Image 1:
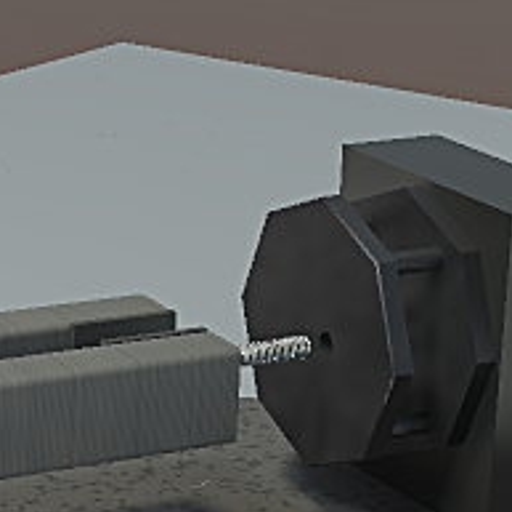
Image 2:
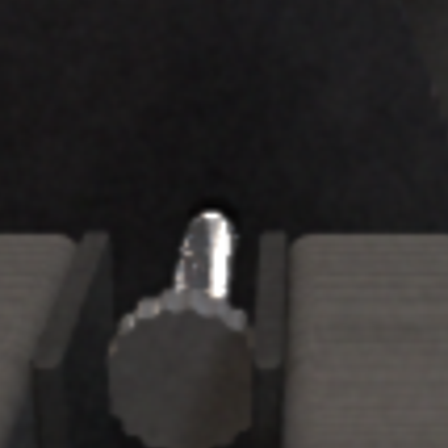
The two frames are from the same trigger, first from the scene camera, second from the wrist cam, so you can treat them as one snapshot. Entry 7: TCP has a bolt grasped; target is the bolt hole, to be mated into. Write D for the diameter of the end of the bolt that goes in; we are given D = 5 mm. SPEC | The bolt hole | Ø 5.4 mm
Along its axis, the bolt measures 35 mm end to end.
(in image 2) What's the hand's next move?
It's lined up and straight, so guide it straight in.
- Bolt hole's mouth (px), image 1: (325, 343)
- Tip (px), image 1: (305, 346)
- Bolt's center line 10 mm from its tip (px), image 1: (266, 352)
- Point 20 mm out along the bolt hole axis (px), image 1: (247, 355)
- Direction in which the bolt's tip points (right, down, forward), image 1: [0.89, -0.13, 0.44]
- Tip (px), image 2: (211, 238)
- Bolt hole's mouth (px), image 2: (213, 222)
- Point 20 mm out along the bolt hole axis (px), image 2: (201, 291)
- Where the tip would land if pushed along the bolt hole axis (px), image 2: (214, 221)
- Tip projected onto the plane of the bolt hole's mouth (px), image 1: (325, 343)
